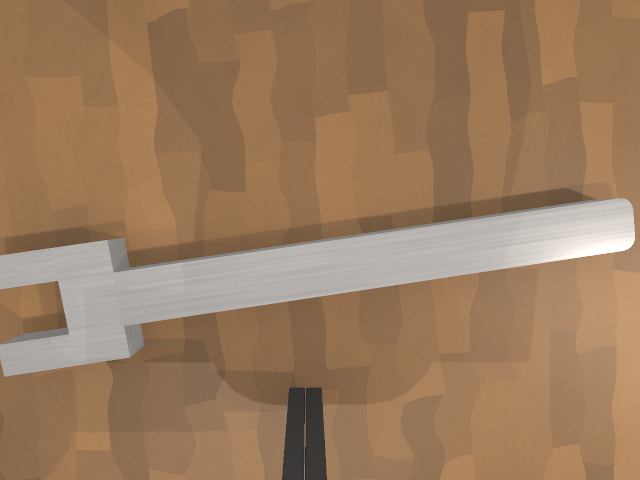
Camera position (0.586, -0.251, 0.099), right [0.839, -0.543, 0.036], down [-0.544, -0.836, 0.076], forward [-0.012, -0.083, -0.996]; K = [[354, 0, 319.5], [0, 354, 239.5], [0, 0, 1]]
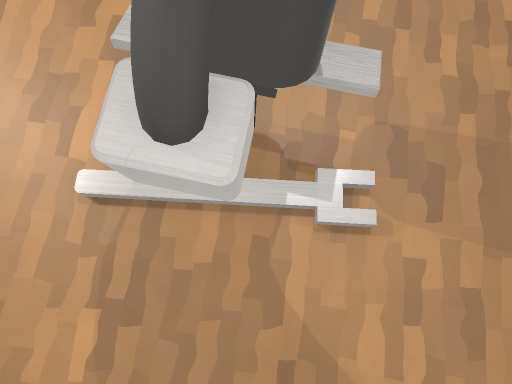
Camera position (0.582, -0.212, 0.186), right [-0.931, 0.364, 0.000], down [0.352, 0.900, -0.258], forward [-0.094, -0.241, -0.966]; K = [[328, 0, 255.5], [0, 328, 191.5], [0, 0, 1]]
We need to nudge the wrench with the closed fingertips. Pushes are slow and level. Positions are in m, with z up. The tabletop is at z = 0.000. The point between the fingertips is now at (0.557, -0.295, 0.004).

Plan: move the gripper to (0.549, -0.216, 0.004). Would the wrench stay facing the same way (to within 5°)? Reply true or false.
false

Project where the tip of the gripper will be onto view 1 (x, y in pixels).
(114, 178)
